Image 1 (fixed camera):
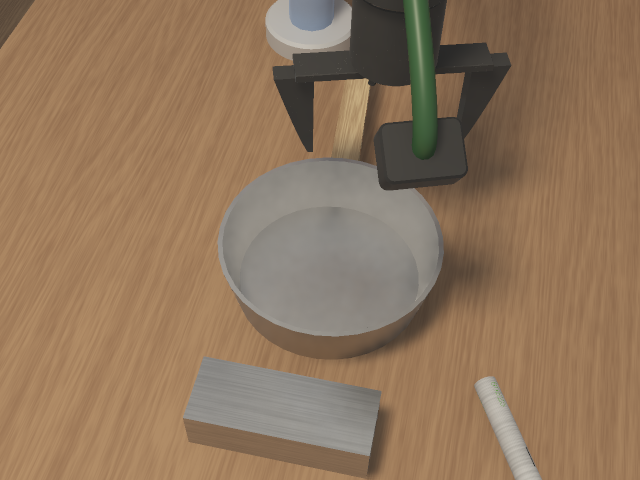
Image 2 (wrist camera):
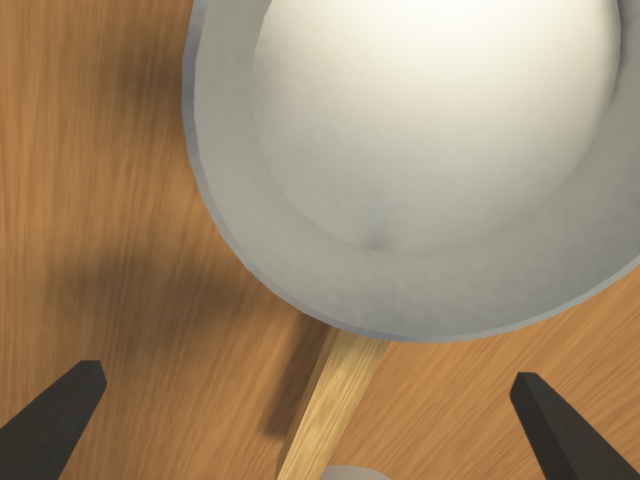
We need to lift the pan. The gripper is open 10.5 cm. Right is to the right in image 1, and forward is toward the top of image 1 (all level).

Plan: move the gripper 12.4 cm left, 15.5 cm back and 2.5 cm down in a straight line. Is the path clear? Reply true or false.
true
